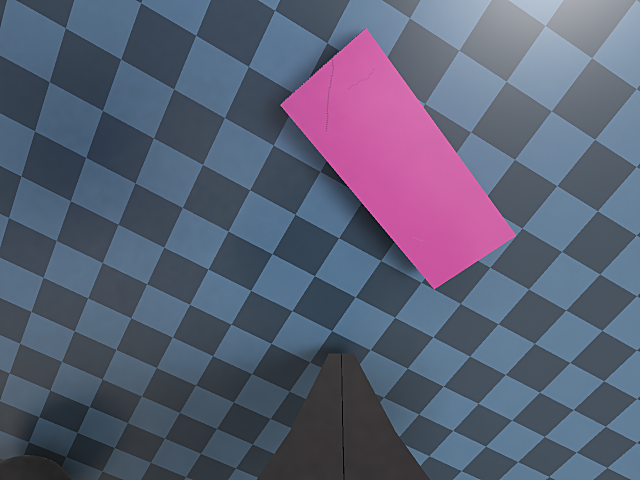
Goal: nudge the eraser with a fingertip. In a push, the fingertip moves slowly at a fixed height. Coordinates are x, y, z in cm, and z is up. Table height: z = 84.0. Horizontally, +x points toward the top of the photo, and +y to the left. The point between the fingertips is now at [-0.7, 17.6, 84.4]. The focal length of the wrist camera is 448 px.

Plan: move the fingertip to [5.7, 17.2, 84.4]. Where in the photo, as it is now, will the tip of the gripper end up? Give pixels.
[367, 121]

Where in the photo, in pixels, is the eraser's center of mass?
[400, 166]

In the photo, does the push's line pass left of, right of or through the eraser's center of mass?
Left of it

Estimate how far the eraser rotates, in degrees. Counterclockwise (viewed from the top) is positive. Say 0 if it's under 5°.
-24
